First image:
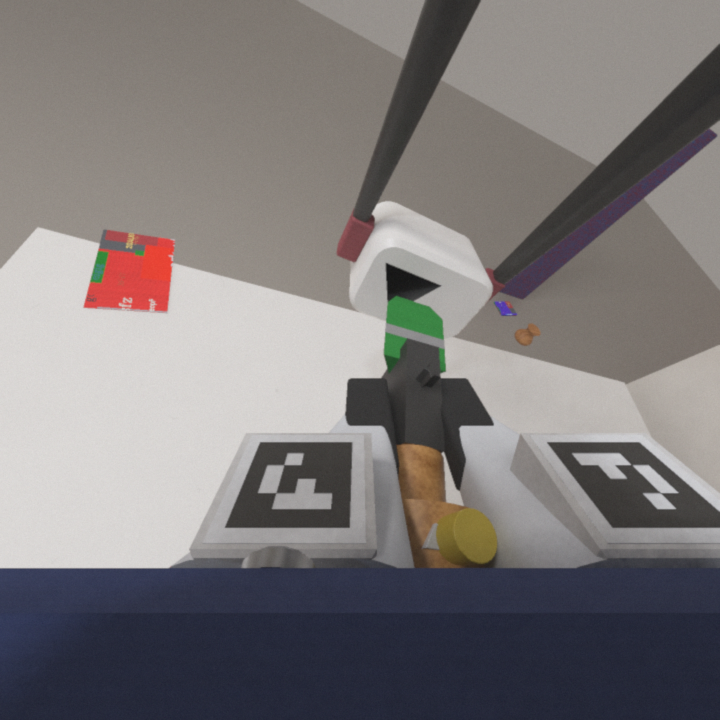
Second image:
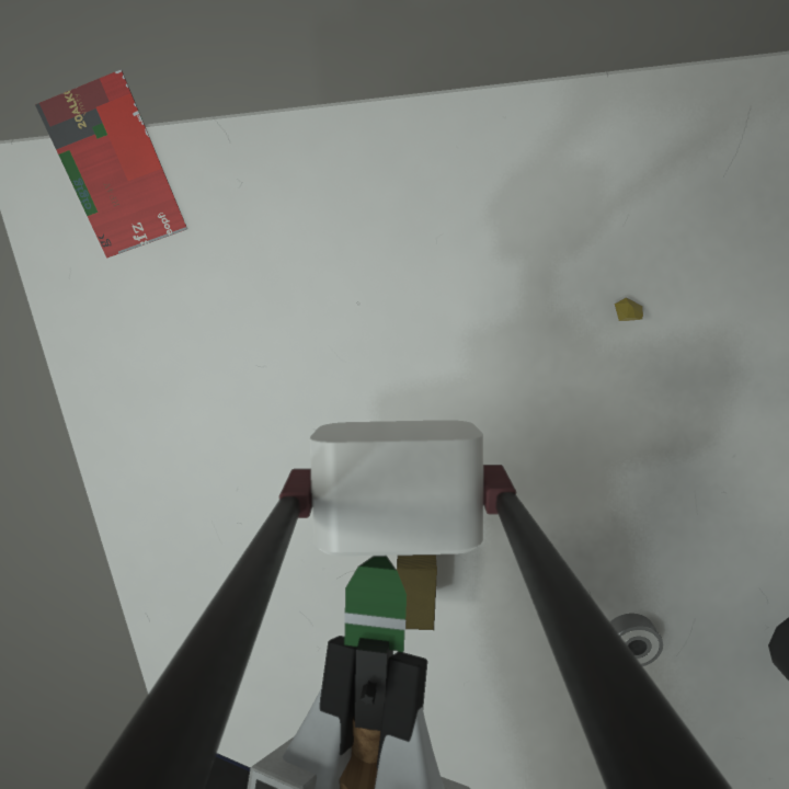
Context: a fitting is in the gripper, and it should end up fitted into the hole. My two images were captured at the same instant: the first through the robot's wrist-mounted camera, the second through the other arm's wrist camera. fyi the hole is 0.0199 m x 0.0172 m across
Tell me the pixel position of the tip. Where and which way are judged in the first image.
[408, 308]
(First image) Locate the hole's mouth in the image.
[405, 289]
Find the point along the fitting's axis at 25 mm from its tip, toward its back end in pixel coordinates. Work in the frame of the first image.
[407, 376]
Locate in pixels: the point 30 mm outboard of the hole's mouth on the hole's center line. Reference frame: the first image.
[416, 358]
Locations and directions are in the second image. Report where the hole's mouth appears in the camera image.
[374, 536]
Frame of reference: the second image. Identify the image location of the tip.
[379, 561]
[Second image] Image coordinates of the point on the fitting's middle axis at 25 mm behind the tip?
[376, 638]
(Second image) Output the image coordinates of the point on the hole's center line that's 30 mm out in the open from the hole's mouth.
[376, 640]
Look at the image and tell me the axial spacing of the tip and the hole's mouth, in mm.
7.8 mm
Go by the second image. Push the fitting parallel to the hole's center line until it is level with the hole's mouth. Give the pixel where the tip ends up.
[378, 534]
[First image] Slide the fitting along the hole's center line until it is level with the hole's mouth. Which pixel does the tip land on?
[406, 293]
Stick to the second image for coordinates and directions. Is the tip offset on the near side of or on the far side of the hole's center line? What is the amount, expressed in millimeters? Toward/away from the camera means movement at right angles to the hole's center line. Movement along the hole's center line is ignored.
Far side, 1.2 mm
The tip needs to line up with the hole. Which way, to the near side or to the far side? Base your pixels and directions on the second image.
Near side
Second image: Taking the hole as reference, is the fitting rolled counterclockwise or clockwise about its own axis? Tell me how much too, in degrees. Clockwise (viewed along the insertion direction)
Counterclockwise, 7°
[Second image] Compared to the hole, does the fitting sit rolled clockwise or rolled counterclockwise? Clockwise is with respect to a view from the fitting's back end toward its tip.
Counterclockwise
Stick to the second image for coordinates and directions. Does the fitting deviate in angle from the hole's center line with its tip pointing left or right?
Right
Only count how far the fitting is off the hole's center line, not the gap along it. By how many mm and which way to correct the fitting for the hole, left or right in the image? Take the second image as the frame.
1.2 mm left
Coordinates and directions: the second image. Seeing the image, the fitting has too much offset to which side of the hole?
The right
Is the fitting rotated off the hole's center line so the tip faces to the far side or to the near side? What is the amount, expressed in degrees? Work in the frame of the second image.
Near side, 8°
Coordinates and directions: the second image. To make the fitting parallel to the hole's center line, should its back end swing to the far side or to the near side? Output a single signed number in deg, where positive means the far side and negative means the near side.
-8
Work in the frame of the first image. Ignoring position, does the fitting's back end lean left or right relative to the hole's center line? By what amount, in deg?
Left, 7°
